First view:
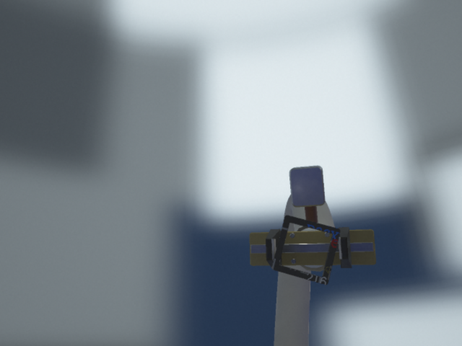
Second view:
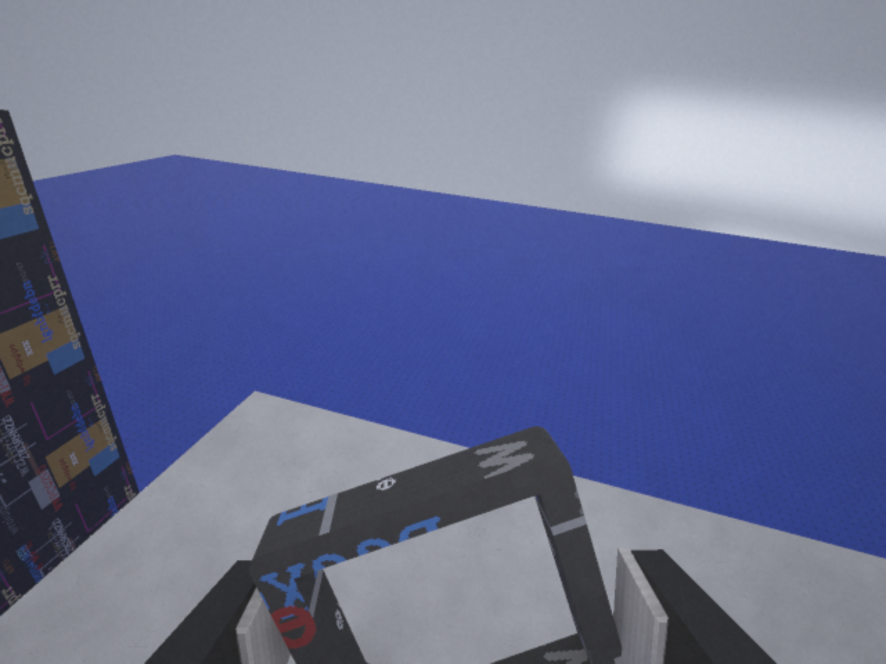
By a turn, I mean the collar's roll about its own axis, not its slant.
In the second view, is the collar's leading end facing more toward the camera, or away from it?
away
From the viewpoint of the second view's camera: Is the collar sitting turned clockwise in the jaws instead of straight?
no
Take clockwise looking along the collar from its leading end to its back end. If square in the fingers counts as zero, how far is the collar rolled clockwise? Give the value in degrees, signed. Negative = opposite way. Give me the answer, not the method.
17
